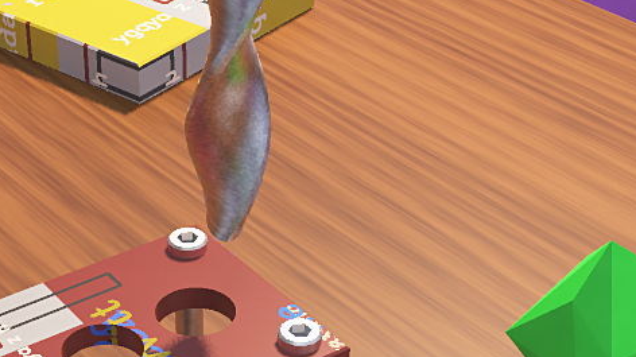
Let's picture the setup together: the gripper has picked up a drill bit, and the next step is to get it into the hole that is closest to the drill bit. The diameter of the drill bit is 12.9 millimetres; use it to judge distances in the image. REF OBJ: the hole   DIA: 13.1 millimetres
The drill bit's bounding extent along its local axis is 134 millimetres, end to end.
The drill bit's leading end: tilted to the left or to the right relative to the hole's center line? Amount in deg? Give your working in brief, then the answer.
Leading end at (224, 219)
30 mm back along its center line: (230, 41)
If it were straight, that would be at (224, 43)
The difference has a component of 6.2 px to the right
At about 7.05 px/mm, that's 6.2 / 7.05 = 0.9 mm
Its rear end leans asin(0.9 / 30) = 2° that way, so its leading end points to the left
Final answer: Left, 2 degrees

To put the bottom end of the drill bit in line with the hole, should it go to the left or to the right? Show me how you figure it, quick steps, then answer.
Leading end at (224, 219), hole at (195, 311)
Gap along the axis ≈ 17.4 mm
Pushed straight in, it lands at (225, 309)
Its miss has a component of 29.8 px to the right
Scale that way ≈ 6.24 px/mm
Offset = 29.8 / 6.24 = 4.8 mm
Final answer: Left

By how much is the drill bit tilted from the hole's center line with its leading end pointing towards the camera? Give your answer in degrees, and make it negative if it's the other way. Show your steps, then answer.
Leading end at (224, 219)
30 mm back along its center line: (230, 41)
If it were straight, that would be at (224, 43)
The difference has a component of 2.2 px further from the camera
At about 3.16 px/mm, that's 2.2 / 3.16 = 0.7 mm
Its rear end leans asin(0.7 / 30) = 1° that way, so its leading end points nearer to the camera
Final answer: 1

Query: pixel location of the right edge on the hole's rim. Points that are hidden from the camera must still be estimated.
(236, 310)

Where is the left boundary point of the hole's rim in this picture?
(154, 311)

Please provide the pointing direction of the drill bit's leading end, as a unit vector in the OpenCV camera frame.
[0.04, 0.83, 0.56]
